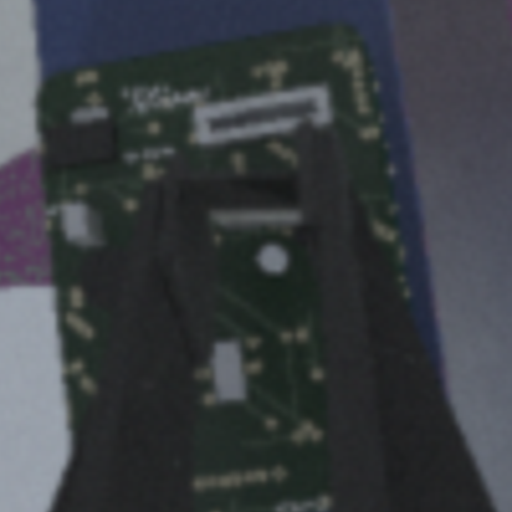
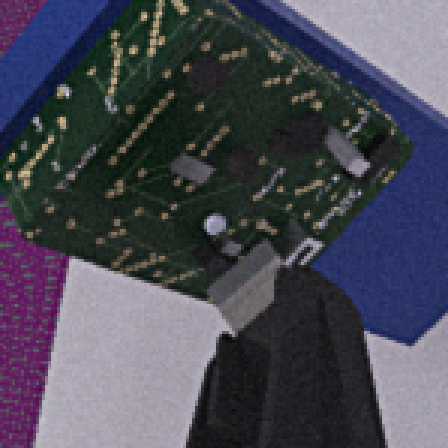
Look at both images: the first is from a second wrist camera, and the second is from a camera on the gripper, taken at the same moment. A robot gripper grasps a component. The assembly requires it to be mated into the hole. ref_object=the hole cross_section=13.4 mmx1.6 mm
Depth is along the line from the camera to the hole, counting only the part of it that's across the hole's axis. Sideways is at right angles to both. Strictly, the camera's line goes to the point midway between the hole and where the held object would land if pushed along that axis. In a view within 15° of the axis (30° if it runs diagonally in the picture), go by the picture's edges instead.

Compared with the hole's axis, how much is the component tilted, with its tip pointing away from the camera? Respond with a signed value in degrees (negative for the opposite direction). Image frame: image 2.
0
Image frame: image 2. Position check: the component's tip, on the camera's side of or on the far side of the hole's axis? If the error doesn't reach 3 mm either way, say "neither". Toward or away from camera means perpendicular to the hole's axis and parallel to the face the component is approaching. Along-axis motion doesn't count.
Camera's side
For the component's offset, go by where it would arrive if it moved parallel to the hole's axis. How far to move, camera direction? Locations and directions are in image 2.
12.7 mm away from the camera.
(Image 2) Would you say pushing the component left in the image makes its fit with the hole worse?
Yes
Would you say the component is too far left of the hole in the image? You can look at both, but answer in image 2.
Yes
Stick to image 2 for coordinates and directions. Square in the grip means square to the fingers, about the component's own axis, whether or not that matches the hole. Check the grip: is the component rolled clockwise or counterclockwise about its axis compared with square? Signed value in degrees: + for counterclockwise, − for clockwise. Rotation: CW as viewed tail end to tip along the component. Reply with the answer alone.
-14
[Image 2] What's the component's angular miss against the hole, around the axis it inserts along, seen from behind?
8 degrees clockwise
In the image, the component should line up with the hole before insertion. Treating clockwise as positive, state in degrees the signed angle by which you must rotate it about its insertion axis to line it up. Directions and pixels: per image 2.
-8°
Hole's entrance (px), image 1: (261, 115)
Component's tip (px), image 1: (278, 222)
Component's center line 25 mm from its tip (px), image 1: (240, 182)
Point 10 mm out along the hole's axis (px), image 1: (247, 95)
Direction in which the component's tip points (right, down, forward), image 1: [0.19, 0.26, 0.95]
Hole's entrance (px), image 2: (283, 274)
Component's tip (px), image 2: (237, 264)
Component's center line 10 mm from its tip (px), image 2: (266, 309)
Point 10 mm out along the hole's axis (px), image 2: (312, 315)
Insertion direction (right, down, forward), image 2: [-0.46, -0.59, 0.66]
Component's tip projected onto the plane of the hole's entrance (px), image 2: (232, 257)
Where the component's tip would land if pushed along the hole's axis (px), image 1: (280, 224)
